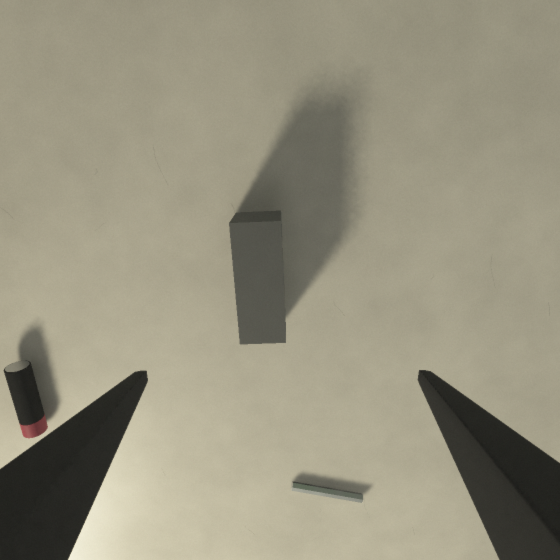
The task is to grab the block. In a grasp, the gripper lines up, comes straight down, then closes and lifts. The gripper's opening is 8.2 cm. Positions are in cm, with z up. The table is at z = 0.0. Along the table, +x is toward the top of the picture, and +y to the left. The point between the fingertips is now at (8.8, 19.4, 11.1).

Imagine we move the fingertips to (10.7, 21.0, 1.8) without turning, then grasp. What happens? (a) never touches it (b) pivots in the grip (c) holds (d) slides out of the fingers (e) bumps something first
c

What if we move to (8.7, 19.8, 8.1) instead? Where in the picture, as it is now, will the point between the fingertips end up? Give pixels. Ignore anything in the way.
(270, 330)

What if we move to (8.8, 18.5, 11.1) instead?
(310, 375)
